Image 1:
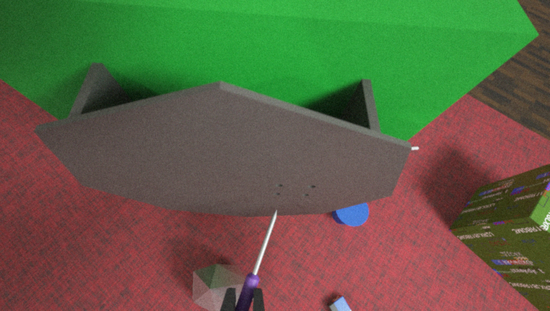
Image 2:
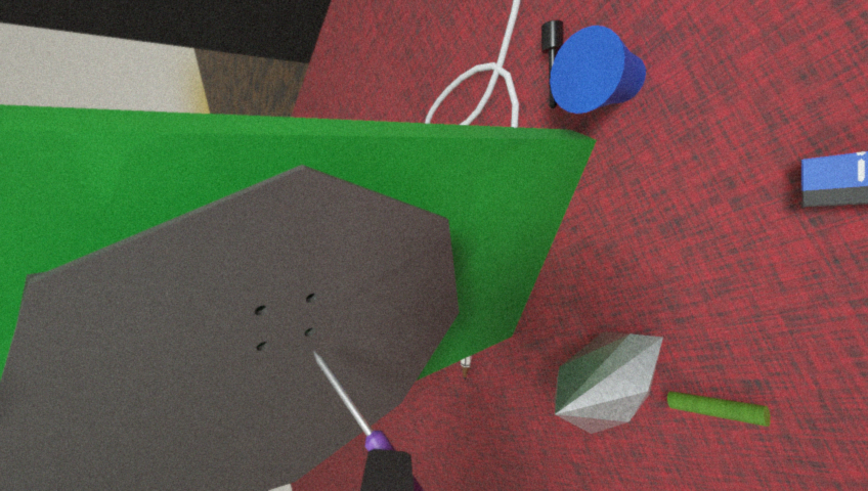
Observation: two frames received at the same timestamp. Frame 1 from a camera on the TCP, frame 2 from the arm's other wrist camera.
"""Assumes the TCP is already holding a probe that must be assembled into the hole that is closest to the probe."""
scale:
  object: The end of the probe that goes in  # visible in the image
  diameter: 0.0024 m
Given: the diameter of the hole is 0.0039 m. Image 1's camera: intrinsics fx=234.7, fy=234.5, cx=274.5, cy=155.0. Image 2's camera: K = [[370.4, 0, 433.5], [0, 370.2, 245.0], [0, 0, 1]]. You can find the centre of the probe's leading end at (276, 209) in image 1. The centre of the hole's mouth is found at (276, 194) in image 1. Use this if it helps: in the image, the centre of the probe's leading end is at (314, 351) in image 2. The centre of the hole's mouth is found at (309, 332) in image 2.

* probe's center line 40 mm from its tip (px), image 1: (248, 290)
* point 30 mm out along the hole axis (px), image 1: (275, 255)
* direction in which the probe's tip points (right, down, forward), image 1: [0.34, -0.92, 0.20]
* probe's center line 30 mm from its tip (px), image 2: (366, 428)
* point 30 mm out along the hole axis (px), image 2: (346, 398)
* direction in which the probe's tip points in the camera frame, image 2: [-0.64, -0.70, 0.30]
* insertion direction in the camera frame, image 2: [-0.58, -0.52, 0.63]
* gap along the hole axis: 9 mm
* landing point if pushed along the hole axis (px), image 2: (304, 333)
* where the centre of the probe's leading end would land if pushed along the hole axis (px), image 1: (276, 193)

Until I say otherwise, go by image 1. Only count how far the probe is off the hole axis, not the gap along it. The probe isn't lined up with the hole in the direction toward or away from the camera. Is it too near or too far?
Too near

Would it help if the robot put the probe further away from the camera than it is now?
Yes

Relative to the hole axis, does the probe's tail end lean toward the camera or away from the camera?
away

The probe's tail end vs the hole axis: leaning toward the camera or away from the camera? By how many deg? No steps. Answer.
away, 11.7 deg

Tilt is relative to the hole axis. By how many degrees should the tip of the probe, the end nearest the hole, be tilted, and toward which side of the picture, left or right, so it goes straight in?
18.9° to the left

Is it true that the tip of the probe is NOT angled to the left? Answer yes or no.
yes

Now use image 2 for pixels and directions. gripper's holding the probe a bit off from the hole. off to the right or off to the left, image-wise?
to the left

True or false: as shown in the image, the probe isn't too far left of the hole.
False
